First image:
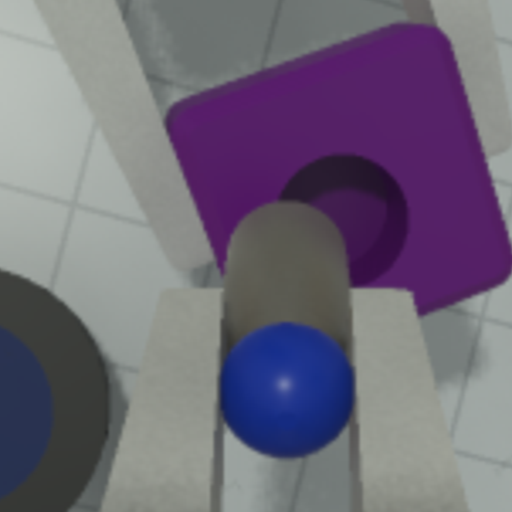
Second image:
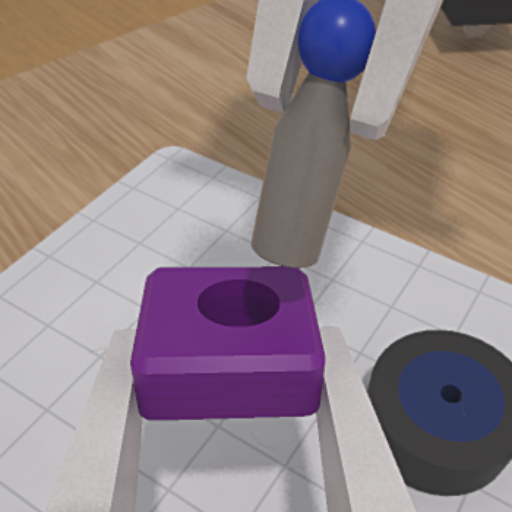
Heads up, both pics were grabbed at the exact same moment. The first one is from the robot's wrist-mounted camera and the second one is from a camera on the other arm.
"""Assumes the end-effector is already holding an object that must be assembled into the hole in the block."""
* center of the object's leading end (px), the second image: (284, 252)
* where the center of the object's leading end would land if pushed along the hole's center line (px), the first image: (272, 236)
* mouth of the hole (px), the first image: (342, 222)
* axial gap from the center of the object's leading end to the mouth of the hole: 13.9 mm
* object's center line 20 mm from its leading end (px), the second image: (307, 158)
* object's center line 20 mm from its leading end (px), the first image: (287, 314)
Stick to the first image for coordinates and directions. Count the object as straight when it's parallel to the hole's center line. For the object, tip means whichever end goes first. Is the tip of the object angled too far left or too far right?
Too far right
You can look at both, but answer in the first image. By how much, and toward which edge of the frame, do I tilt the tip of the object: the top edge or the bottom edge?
7° toward the bottom edge
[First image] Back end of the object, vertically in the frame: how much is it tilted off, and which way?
7°, down
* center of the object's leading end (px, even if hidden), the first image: (287, 257)
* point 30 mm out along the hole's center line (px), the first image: (390, 268)
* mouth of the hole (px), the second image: (238, 301)
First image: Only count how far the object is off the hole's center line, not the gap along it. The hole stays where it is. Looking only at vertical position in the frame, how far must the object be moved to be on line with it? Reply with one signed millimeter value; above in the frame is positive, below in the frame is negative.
+1.5 mm
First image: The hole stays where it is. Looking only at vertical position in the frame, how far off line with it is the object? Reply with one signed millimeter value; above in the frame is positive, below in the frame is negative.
-1.5 mm
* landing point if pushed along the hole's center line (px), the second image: (281, 305)
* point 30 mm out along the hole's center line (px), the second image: (238, 175)
